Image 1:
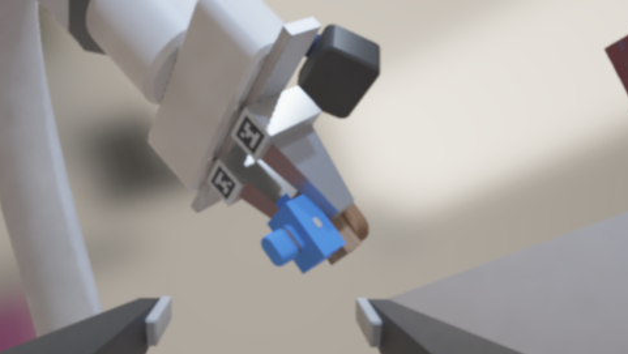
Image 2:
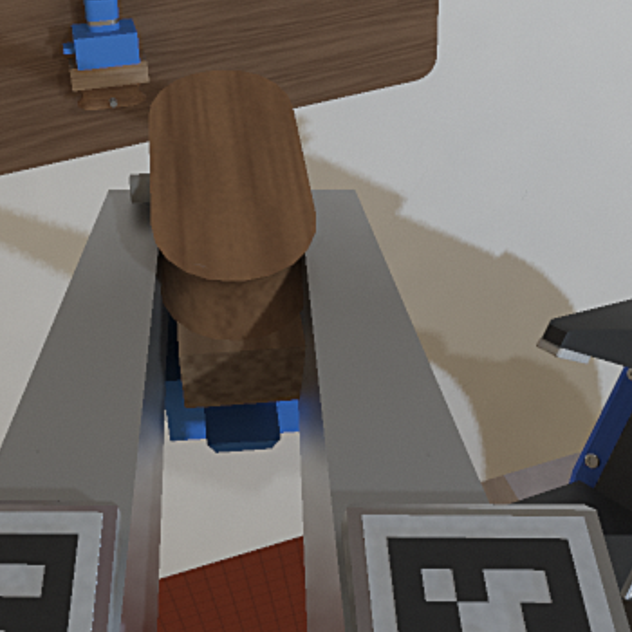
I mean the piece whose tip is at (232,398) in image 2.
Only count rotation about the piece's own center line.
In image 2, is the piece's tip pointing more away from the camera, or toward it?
away
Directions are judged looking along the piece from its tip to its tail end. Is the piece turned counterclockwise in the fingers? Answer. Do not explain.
no
